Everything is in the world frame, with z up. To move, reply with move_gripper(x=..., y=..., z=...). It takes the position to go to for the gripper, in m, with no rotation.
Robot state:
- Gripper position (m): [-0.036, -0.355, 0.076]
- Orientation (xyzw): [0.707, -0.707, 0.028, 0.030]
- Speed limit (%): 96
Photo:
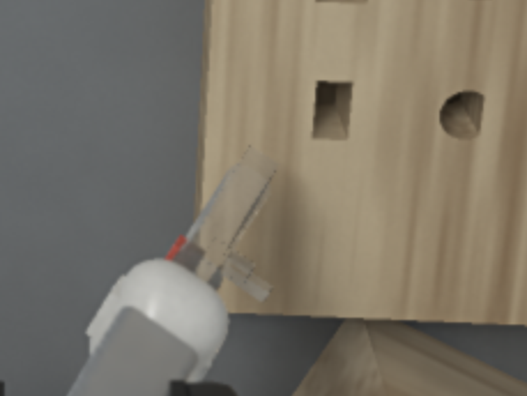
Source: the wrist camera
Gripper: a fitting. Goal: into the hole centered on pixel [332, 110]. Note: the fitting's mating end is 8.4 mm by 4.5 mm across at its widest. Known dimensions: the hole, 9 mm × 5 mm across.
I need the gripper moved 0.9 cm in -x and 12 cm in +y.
move_gripper(x=-0.045, y=-0.235, z=0.076)

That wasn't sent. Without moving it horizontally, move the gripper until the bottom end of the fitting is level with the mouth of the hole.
move_gripper(x=-0.036, y=-0.355, z=0.064)
